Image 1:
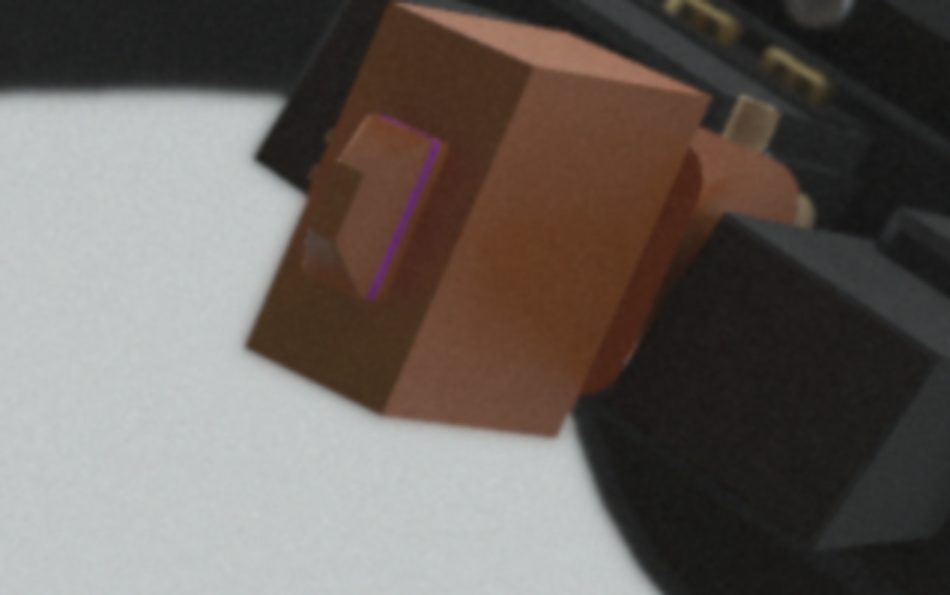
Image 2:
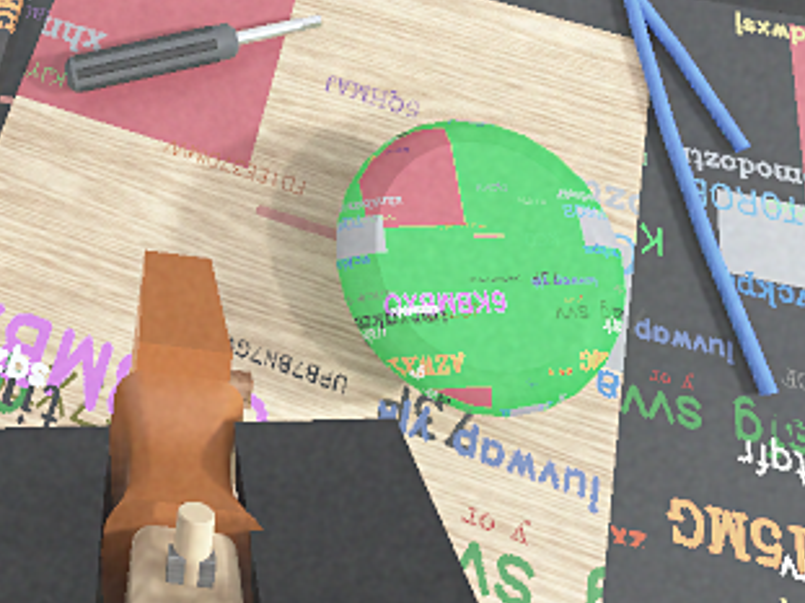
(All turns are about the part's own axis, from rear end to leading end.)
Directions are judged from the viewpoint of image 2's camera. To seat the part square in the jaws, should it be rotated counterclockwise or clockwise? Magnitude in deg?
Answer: 8.9° counterclockwise

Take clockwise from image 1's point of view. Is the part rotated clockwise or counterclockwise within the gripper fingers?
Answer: Counterclockwise
